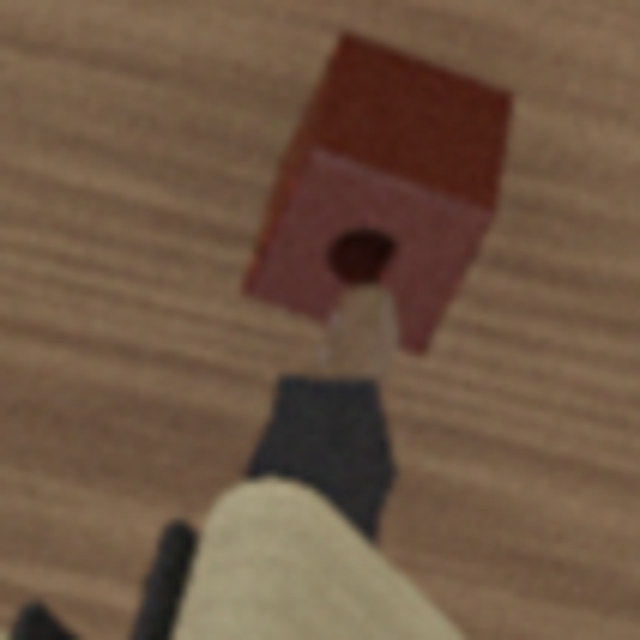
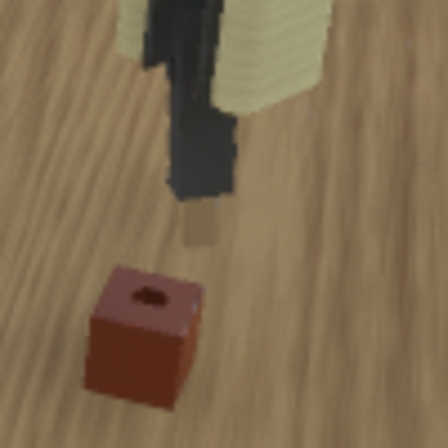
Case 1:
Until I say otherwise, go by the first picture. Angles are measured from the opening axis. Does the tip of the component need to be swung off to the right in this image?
No.
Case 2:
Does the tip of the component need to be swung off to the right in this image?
No.
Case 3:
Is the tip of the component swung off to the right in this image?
Yes.
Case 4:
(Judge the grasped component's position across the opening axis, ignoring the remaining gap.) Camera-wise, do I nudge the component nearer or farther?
farther
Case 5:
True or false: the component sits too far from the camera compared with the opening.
False
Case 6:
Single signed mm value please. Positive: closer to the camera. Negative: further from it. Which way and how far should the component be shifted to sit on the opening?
-5.4
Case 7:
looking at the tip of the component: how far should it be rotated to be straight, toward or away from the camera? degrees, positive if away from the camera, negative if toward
+6°
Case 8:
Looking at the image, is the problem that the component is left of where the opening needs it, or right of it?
It's right of it.
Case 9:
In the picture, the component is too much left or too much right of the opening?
Too much right
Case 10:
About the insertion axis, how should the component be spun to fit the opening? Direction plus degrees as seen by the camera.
CW 29°
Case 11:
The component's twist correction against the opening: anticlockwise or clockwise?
The twist correction is clockwise.
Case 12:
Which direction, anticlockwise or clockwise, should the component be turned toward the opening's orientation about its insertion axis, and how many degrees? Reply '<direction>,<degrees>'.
clockwise,29
